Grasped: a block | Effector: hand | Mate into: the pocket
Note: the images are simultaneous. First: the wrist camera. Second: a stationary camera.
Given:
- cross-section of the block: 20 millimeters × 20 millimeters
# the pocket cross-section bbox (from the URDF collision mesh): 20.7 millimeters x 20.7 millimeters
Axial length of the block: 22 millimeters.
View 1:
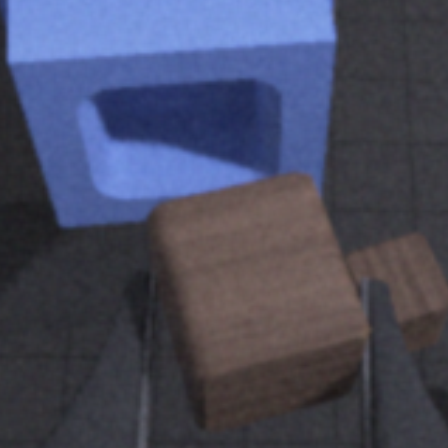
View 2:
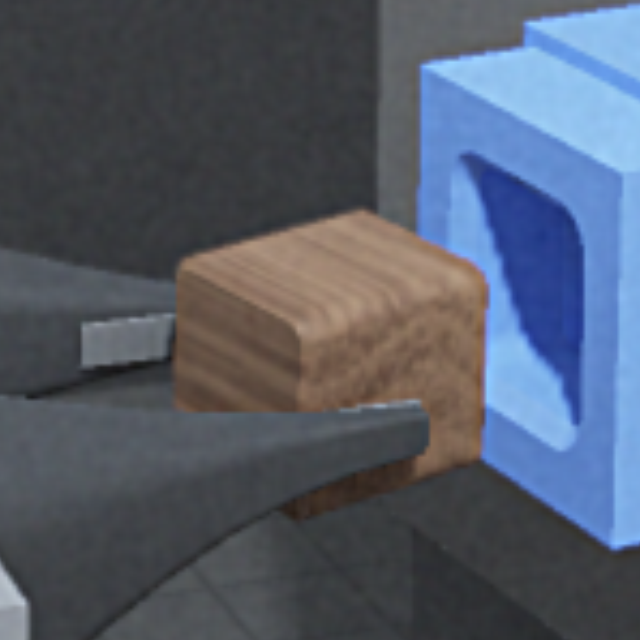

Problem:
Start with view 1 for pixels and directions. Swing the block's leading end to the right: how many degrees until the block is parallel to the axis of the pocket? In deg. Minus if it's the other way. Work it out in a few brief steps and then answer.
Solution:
Leading end at x=228, y=225
20 mm back along its center line: x=276, y=369
If it were straight, that would be at x=245, y=375
The difference has a component of 31.5 px to the right
At about 8.73 px/mm, that's 31.5 / 8.73 = 3.6 mm
Its tail end leans asin(3.6 / 20) = 10° that way, so its leading end points to the left
=> 10
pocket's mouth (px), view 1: x=184, y=142
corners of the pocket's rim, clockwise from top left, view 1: x=91, y=100, x=266, y=87, x=265, y=179, x=111, y=192
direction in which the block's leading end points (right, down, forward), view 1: [-0.32, -0.86, 0.40]
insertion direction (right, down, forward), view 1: [-0.14, -0.89, 0.44]
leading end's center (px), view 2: x=422, y=334
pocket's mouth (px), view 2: x=514, y=298
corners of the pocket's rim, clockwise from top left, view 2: x=461, y=164, x=574, y=229, x=569, y=438, x=457, y=364
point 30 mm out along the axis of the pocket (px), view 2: x=238, y=350
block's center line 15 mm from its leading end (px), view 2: x=298, y=371
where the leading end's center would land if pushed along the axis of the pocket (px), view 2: x=538, y=312
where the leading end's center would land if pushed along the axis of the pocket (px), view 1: x=218, y=139

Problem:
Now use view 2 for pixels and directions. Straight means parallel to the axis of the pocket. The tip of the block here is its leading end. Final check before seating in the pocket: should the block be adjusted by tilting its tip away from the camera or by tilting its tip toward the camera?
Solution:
It should be adjusted by tilting its tip 9° toward the camera.

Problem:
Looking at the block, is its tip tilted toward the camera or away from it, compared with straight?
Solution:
away

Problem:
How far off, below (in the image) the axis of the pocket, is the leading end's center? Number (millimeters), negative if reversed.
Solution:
1.7

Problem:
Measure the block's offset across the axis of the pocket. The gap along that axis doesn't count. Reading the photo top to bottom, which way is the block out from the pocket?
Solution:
Toward the bottom
